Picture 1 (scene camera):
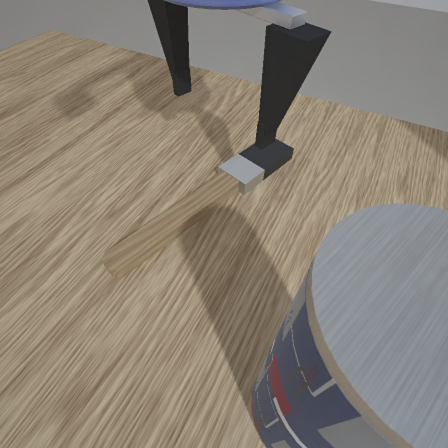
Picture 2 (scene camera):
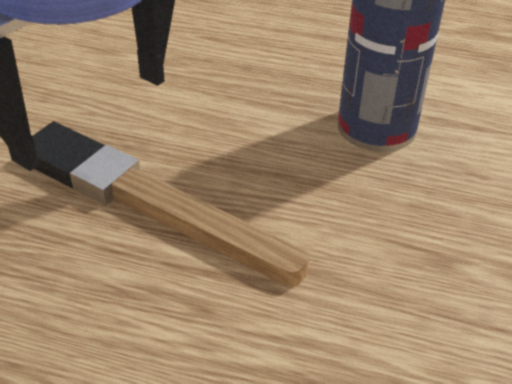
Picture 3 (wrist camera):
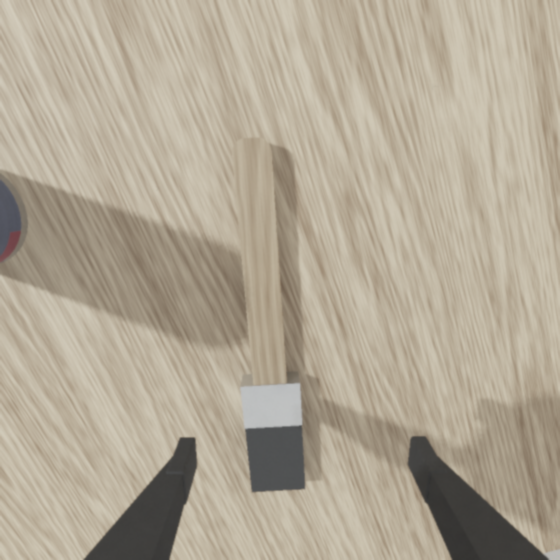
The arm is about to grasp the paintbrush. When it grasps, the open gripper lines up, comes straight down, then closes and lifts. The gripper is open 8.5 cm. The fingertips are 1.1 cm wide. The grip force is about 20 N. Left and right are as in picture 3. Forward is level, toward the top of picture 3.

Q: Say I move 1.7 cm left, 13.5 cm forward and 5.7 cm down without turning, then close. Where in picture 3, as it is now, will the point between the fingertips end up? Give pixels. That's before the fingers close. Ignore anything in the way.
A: (262, 112)

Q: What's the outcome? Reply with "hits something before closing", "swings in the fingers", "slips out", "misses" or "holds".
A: misses
